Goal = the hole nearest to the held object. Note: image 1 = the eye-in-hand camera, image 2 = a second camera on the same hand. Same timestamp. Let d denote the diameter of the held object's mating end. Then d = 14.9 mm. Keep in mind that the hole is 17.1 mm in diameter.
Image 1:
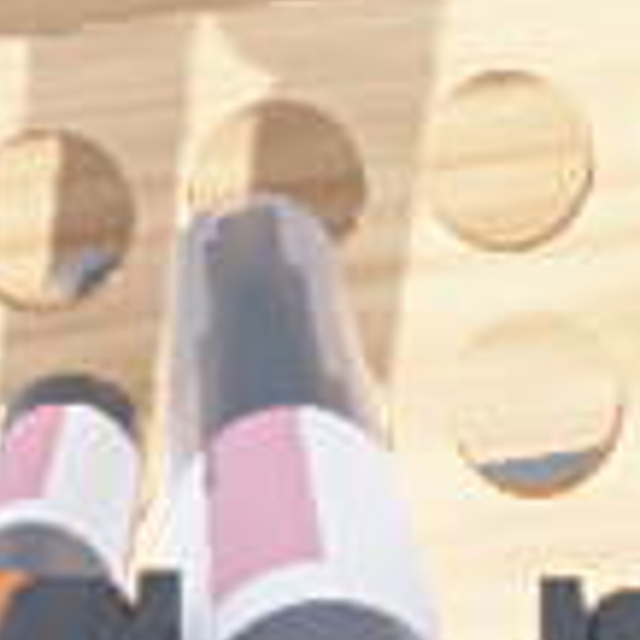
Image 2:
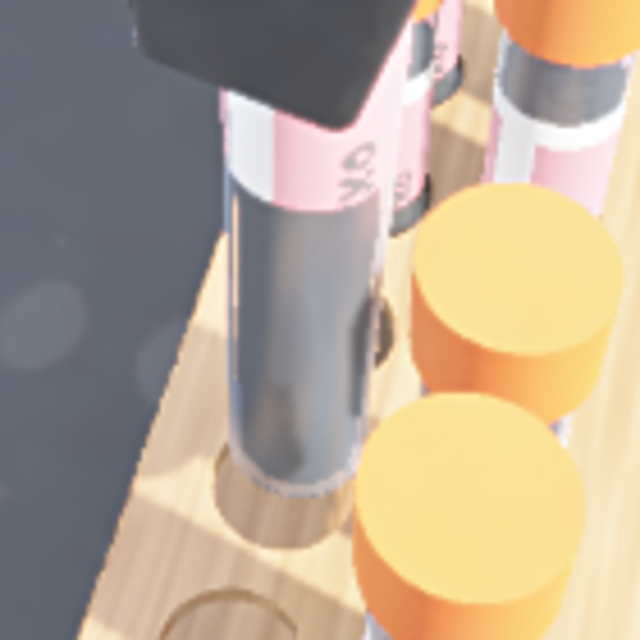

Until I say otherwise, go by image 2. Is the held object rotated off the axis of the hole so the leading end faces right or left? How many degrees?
Left, 2.1°
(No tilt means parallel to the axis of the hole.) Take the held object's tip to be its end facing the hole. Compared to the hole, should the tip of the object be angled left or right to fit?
Right.
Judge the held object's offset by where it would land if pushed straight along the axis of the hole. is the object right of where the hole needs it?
yes
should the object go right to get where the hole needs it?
no
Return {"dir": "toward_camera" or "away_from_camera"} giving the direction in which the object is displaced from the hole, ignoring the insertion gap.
{"dir": "toward_camera"}
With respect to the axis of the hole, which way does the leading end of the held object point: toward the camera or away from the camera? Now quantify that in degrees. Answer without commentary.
Toward, 2.8°
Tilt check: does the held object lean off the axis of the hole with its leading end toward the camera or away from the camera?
Toward
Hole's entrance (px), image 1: [277, 190]
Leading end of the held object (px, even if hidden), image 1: [251, 277]
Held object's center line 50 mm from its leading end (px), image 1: [287, 531]
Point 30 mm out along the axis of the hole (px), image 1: [277, 287]
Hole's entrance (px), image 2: [282, 482]
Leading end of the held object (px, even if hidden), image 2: [296, 439]
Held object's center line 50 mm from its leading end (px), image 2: [310, 145]
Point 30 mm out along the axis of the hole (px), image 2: [277, 355]
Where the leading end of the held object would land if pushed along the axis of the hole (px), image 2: [298, 508]
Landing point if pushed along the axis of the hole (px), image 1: [253, 222]
